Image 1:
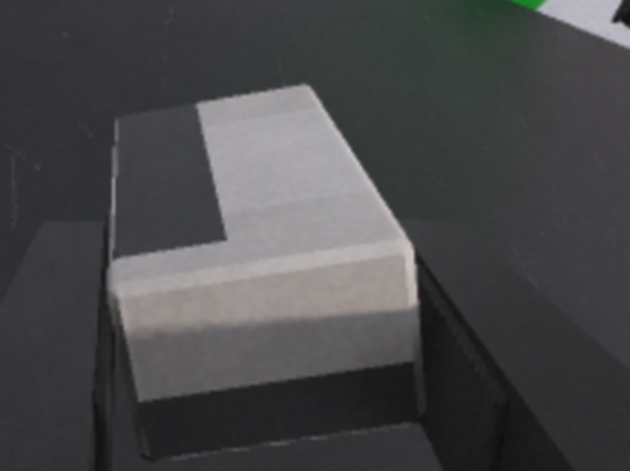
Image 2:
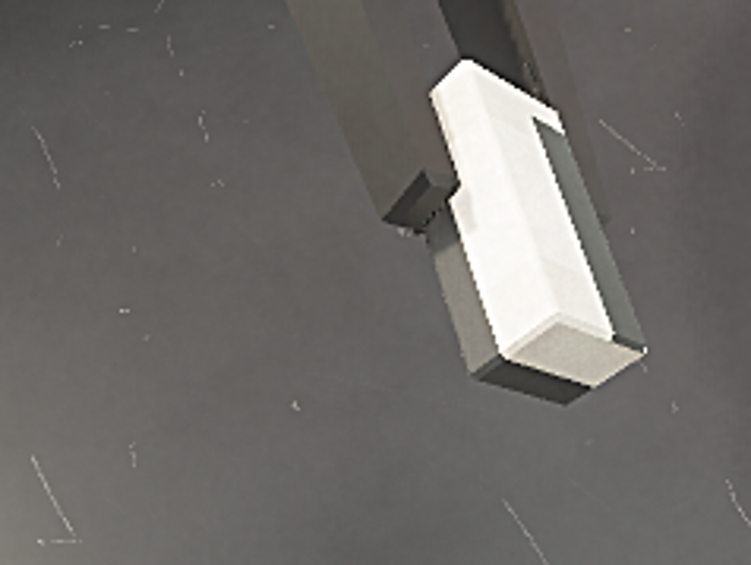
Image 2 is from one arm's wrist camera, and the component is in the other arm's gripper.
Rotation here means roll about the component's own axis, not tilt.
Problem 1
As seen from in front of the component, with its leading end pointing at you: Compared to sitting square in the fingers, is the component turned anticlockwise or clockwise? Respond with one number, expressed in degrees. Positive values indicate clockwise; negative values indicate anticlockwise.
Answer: 10
